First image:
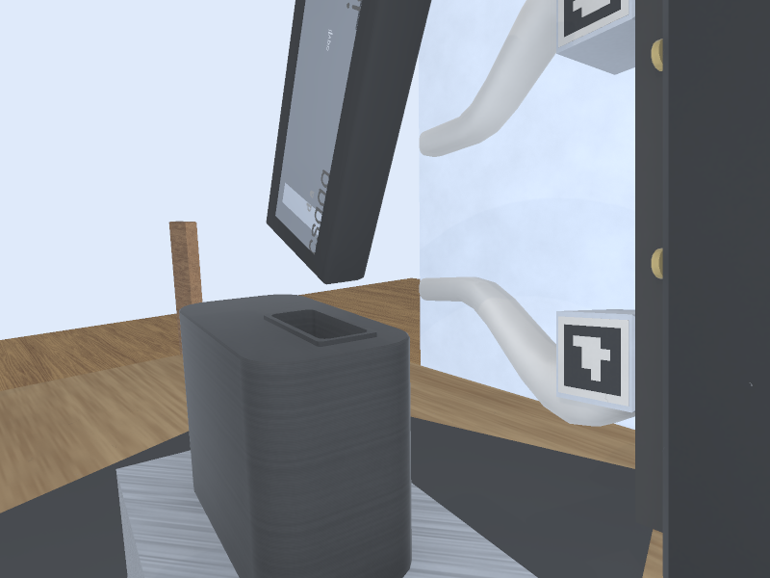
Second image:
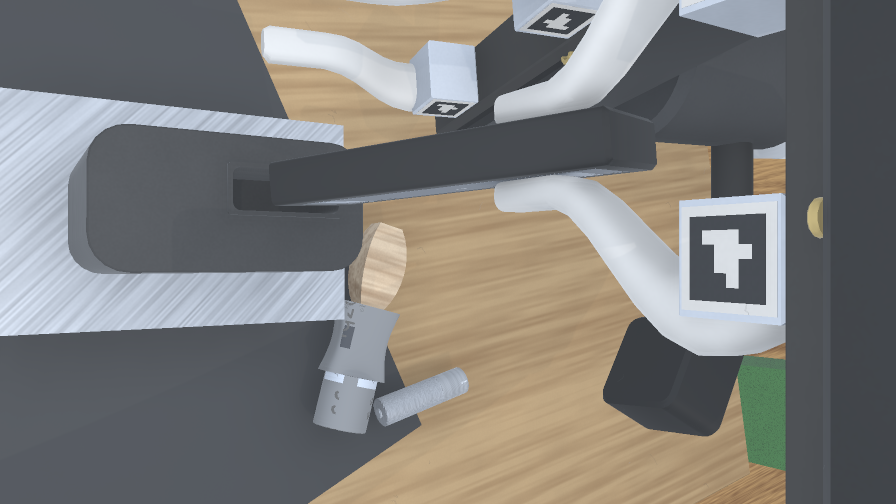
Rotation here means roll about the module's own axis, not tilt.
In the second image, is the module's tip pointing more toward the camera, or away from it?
Away
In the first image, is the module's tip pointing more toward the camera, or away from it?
Away
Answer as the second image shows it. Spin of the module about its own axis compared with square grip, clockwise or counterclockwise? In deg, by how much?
4 deg counterclockwise
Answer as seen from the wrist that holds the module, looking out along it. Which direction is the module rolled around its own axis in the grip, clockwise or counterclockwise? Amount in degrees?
4 deg counterclockwise
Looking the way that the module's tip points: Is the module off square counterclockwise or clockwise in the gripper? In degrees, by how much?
4 deg counterclockwise
